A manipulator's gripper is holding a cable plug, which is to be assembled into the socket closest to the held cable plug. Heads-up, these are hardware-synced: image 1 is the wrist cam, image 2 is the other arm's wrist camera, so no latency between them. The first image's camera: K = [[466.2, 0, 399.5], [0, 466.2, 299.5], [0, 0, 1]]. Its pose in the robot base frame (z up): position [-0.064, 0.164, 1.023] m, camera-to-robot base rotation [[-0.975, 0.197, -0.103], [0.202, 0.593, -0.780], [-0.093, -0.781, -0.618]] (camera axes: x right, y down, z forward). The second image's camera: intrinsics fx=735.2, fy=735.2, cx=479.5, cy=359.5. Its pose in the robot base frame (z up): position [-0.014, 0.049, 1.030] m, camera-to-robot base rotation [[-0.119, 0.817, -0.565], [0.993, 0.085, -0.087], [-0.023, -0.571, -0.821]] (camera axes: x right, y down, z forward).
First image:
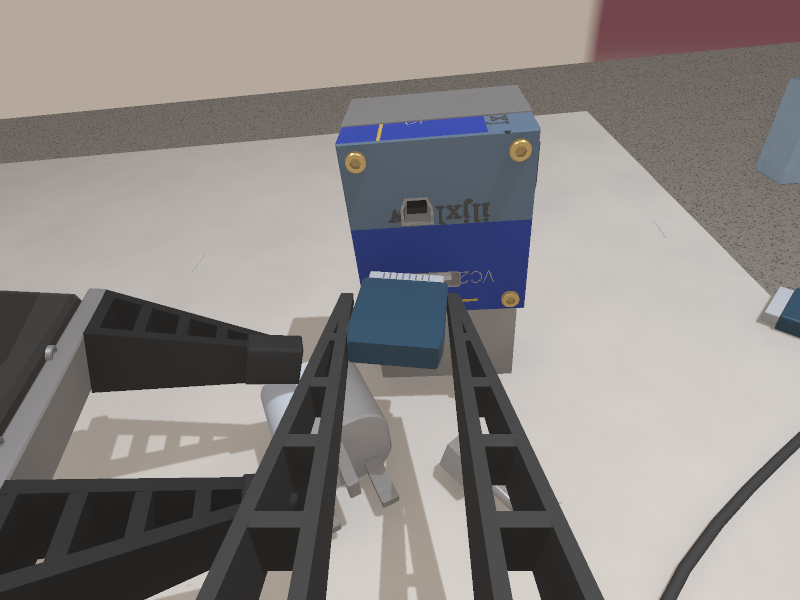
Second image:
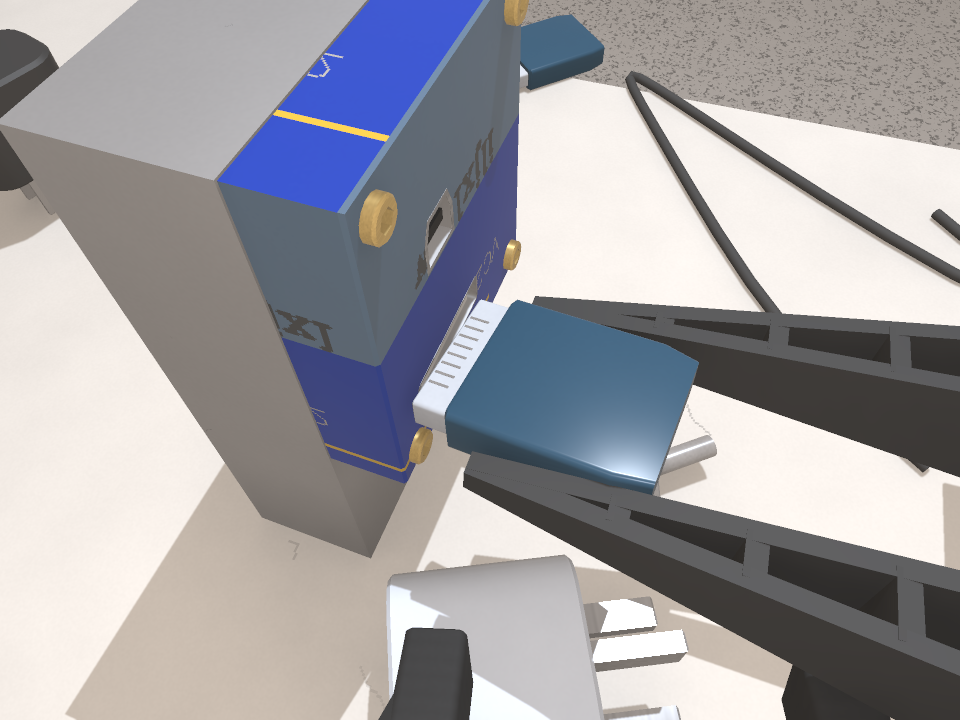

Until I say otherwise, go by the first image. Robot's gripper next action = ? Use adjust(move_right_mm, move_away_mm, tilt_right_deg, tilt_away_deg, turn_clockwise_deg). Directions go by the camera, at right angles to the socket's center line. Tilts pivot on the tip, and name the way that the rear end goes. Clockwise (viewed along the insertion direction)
adjust(5.4, 1.8, 4, 3, -5)
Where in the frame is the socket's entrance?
x=422, y=280
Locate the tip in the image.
x=406, y=279
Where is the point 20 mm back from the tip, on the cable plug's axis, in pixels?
x=400, y=314
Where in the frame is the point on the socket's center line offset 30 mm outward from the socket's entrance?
x=422, y=338
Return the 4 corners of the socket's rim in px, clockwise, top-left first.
x=384, y=275, x=459, y=272, x=459, y=285, x=386, y=289
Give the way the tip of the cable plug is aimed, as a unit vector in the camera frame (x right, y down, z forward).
[0.11, -0.58, 0.81]
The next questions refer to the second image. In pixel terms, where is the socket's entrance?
x=449, y=339
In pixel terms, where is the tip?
x=449, y=357
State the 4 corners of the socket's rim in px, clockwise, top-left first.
x=475, y=275, x=476, y=296, x=422, y=407, x=418, y=388
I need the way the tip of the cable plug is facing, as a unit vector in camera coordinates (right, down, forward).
[-0.90, -0.30, 0.30]
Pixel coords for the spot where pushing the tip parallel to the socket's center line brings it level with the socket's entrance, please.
x=437, y=354
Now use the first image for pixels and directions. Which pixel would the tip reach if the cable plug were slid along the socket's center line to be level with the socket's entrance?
x=407, y=276
